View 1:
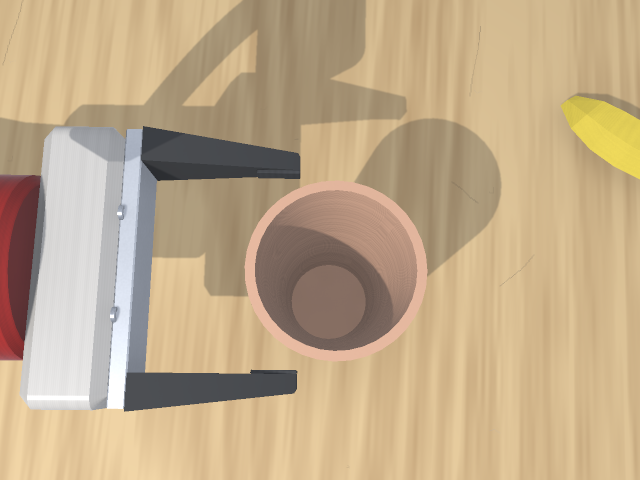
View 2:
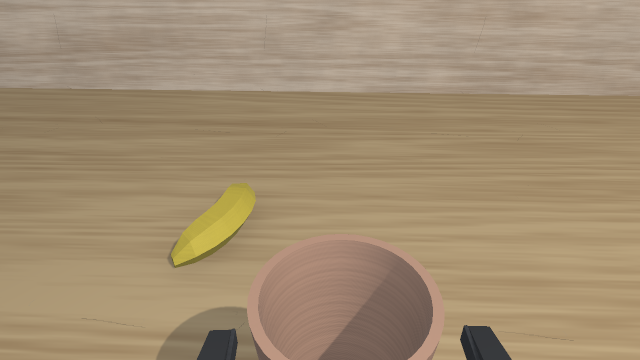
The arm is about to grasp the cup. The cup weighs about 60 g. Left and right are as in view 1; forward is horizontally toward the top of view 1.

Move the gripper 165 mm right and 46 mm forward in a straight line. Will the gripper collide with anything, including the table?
Yes
